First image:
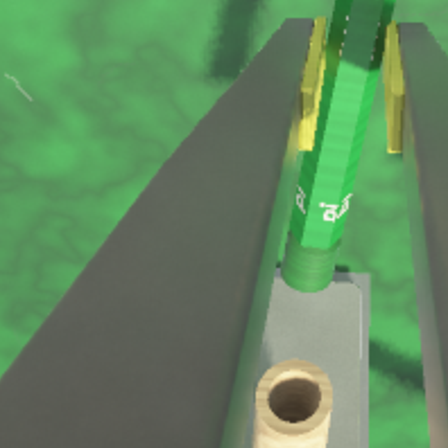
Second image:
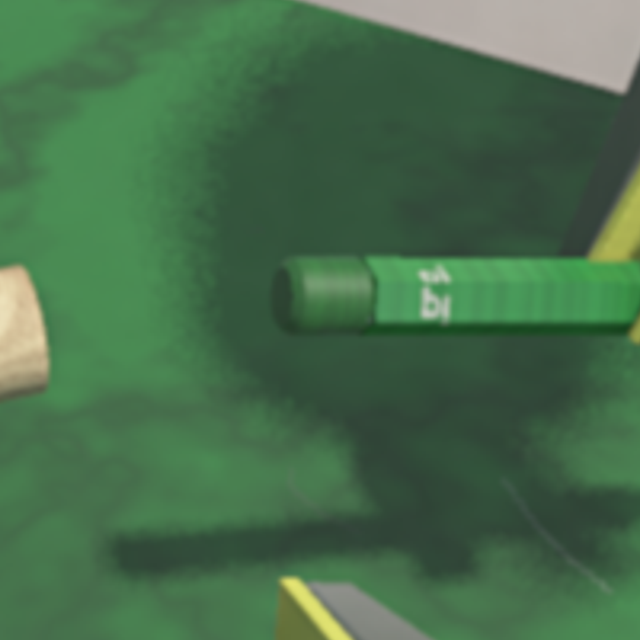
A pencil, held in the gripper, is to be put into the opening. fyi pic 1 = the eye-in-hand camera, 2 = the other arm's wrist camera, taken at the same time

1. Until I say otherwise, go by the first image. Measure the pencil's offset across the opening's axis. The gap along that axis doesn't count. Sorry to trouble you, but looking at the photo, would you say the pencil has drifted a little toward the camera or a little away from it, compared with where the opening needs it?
away

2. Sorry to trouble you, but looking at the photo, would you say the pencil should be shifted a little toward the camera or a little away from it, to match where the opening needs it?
toward

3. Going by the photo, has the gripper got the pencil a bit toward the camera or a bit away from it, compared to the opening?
A bit away from the camera, 2.7 mm.

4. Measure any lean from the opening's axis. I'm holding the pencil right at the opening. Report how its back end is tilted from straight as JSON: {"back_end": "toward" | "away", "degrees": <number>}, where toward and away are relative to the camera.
{"back_end": "away", "degrees": 10}

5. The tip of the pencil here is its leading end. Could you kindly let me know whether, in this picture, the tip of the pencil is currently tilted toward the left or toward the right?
The tip is tilted toward the left.
